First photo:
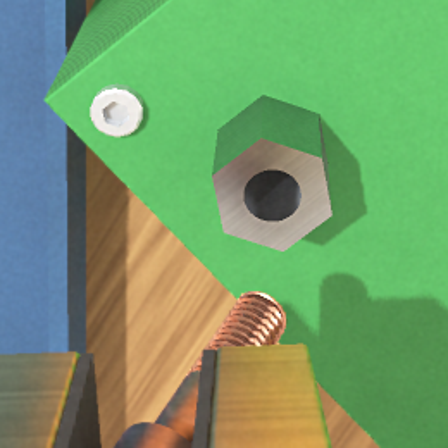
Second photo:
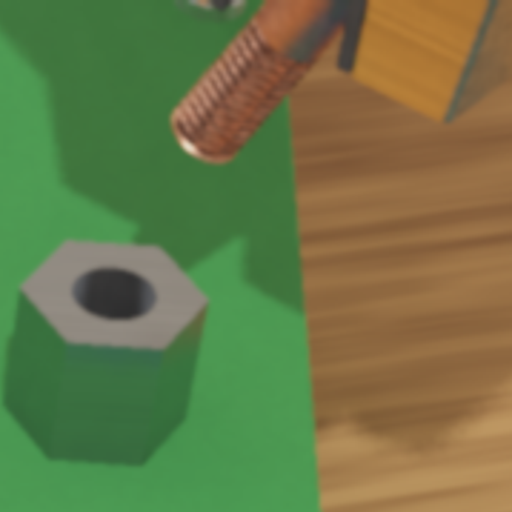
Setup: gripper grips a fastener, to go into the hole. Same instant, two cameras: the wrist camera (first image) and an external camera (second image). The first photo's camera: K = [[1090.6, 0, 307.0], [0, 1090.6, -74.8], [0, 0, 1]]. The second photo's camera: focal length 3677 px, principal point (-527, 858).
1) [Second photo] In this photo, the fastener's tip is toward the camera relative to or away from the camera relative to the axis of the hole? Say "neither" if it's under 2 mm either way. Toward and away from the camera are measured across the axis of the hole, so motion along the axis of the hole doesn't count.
Away

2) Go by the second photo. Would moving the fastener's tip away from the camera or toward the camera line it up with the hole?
Toward

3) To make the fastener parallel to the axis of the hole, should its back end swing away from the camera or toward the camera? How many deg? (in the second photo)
Away, 7°

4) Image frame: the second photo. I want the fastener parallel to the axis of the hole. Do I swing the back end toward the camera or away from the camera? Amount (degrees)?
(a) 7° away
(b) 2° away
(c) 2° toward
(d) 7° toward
a

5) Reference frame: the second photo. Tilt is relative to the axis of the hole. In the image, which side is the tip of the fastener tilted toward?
Left

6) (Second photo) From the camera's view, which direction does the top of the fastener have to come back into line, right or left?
Left

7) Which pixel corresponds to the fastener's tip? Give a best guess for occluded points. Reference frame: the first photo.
(262, 312)

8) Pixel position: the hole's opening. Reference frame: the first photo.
(272, 195)

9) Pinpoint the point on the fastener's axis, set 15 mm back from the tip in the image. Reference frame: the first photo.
(181, 438)

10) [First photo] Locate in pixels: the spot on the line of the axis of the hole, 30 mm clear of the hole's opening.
(268, 408)

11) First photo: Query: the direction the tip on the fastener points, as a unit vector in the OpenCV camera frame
[0.38, -0.35, 0.86]

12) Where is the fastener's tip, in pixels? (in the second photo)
(203, 134)

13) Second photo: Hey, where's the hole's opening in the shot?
(114, 293)

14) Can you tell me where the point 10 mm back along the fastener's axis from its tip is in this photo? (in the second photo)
(288, 34)

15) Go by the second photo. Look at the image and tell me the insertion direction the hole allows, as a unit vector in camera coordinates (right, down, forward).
[-0.01, 0.68, 0.73]

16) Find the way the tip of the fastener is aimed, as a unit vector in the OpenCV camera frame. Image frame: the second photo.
[-0.37, 0.46, 0.80]

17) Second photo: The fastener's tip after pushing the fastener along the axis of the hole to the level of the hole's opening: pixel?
(179, 260)

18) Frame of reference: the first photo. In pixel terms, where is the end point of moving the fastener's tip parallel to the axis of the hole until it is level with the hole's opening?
(264, 250)

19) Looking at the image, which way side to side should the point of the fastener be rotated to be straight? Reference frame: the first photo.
Left

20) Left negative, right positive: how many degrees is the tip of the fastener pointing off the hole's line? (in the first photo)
24°
